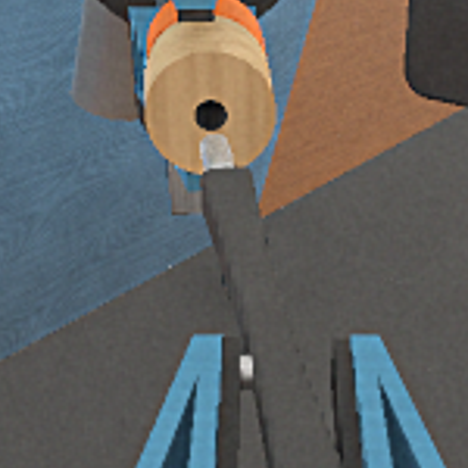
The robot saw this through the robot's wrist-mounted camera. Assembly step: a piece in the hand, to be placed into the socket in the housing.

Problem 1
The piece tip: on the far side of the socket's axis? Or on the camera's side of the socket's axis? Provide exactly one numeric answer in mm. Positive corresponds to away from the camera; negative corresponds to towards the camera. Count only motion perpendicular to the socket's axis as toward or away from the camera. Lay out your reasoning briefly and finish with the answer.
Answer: Tip at [214, 146], socket at [210, 115]
Gap along the axis ≈ 14.5 mm
Pushed straight in, it lands at [209, 95]
Its miss has a component of 19.9 px towards the camera
Scale that way ≈ 7.0 px/mm
Offset = 19.9 / 7.0 = 2.8 mm
Answer: -2.8
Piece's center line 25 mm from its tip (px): [244, 255]
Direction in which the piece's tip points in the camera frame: [-0.18, -0.67, 0.72]
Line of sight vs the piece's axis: 28°
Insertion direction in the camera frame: [-0.09, -0.67, 0.73]
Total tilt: 5°
